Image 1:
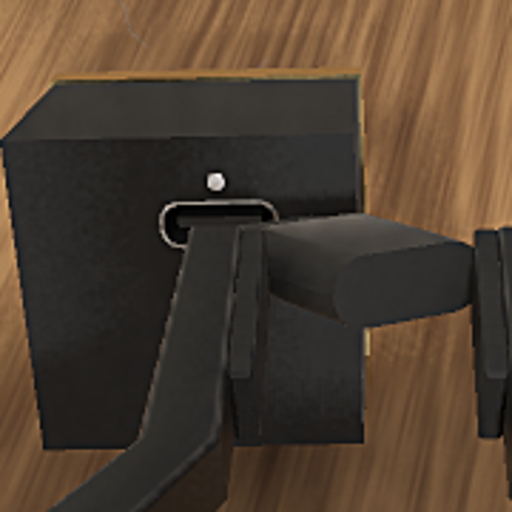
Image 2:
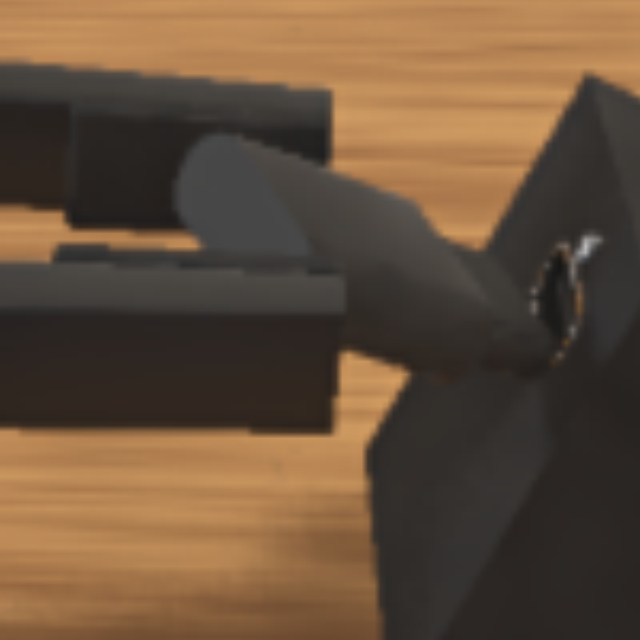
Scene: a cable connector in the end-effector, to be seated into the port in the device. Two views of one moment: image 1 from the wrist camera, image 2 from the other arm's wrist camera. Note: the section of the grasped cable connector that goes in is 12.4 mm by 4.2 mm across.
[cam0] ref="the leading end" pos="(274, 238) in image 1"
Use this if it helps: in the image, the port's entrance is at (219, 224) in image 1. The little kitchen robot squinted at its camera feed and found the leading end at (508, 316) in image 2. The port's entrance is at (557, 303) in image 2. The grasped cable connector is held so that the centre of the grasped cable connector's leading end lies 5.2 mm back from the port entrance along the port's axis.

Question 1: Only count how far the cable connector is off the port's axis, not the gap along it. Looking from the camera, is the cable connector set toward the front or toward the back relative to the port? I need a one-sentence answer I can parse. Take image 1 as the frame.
It is set toward the front.

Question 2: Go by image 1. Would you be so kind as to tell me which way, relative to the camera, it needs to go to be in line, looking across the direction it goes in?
Away from the camera

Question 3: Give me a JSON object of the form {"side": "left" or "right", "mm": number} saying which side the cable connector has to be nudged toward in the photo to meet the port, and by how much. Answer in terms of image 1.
{"side": "left", "mm": 6.5}

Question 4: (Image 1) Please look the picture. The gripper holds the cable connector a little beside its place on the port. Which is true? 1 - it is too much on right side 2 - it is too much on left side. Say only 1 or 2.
1

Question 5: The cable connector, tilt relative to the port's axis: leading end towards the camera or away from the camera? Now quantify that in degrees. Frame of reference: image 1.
away, 18°

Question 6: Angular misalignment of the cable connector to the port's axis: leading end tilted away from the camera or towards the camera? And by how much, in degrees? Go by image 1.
away, 18°

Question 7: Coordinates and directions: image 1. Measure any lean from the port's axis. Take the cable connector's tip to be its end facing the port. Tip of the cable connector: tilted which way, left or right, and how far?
26° to the left

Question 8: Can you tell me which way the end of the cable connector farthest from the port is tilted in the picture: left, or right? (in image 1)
Right
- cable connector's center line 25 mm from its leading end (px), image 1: (386, 276)
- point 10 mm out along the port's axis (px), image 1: (209, 253)
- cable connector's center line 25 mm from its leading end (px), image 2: (285, 240)
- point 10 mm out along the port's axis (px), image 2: (446, 250)
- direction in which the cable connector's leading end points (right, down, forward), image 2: [0.64, 0.35, 0.68]
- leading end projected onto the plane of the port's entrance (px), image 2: (567, 344)
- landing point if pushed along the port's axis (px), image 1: (277, 223)

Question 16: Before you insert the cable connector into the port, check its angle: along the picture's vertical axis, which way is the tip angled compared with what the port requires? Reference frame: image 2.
Up

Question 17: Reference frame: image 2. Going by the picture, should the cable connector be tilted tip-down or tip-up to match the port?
tip-down

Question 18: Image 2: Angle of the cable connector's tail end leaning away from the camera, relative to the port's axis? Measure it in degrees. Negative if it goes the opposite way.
-32

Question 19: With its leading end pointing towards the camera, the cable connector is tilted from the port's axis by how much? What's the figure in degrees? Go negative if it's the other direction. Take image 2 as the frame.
-32
